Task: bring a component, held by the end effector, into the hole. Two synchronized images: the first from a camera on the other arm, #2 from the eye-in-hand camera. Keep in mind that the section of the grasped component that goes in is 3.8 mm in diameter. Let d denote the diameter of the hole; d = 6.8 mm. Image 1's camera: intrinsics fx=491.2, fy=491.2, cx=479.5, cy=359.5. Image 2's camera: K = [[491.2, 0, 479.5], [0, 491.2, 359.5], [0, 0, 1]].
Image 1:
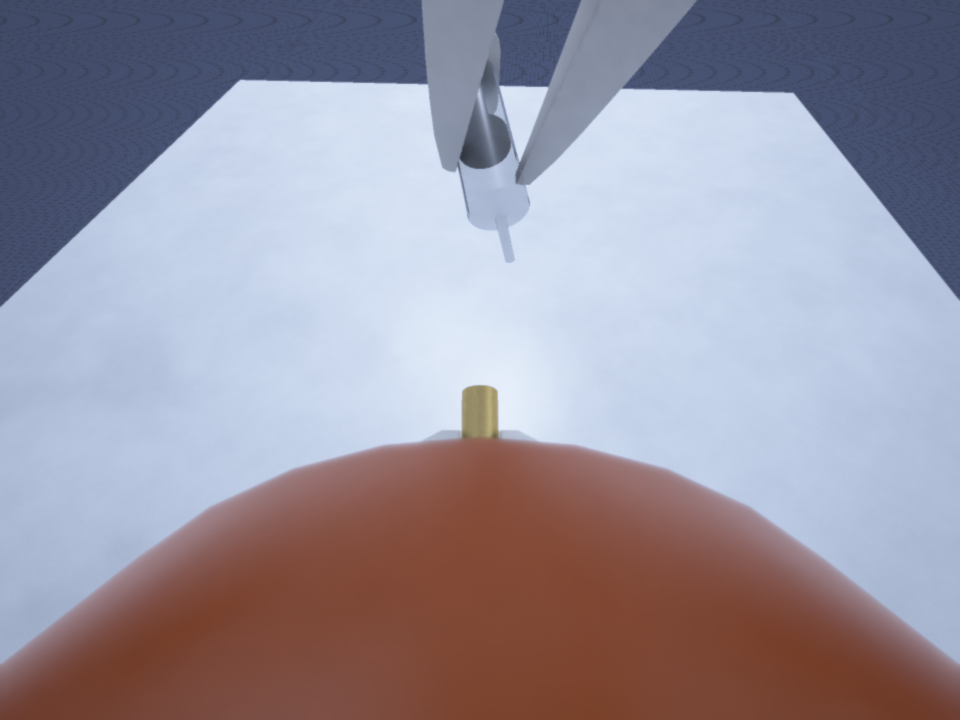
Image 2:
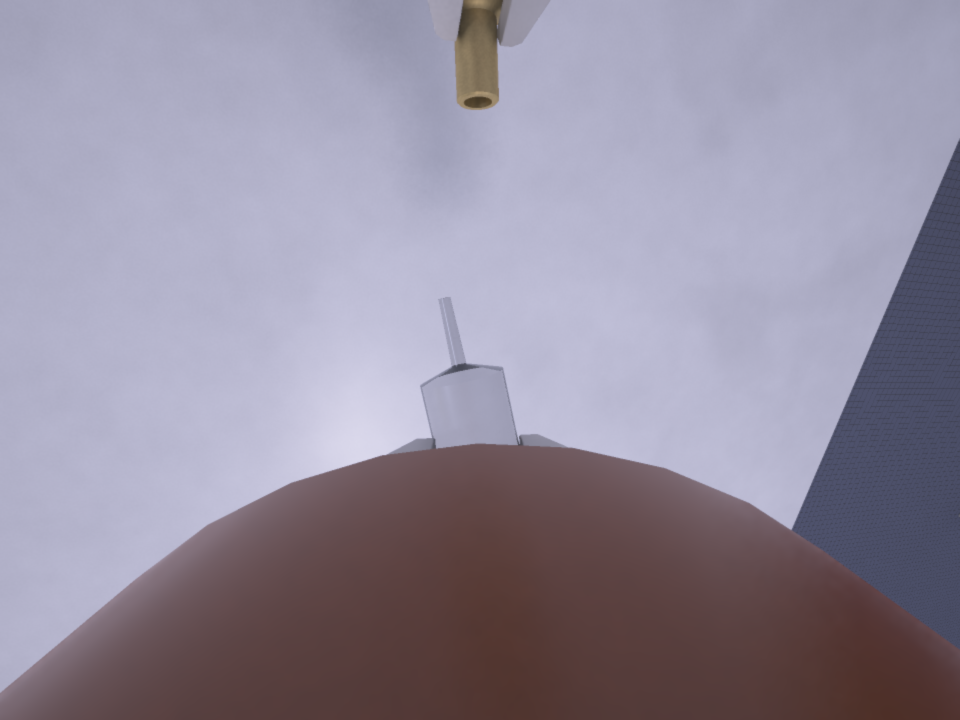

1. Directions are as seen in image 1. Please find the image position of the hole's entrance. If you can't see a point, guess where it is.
(479, 390)
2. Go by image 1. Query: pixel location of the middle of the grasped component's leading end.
(510, 260)
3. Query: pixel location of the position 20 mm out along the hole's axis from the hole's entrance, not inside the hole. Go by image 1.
(479, 327)
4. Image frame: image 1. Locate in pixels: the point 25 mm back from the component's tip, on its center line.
(495, 198)
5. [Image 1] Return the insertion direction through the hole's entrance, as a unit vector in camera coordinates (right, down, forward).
[0.00, 0.91, -0.42]
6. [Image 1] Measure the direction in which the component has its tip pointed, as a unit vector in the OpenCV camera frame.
[0.17, 0.91, -0.37]
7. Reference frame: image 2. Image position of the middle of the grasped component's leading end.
(444, 298)
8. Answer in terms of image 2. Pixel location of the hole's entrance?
(477, 102)
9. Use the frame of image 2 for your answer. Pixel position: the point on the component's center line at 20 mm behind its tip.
(461, 376)
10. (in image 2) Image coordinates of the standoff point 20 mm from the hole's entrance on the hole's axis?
(480, 189)
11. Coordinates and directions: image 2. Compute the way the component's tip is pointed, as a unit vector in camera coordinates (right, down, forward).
[-0.21, -0.97, -0.11]
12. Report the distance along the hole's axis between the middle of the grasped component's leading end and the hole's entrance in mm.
46 mm
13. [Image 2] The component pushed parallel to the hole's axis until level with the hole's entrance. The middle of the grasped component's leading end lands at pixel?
(435, 103)
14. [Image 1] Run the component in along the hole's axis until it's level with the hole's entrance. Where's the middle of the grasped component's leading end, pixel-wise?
(514, 393)
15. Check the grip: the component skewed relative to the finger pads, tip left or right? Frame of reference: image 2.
Left
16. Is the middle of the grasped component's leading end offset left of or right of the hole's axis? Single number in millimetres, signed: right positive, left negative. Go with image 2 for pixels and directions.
-10
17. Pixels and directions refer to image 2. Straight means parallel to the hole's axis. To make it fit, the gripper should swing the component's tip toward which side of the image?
Right
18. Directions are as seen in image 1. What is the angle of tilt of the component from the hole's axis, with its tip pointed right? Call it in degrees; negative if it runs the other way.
+9.7
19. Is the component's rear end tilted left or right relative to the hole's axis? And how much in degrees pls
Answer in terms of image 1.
9.7° left
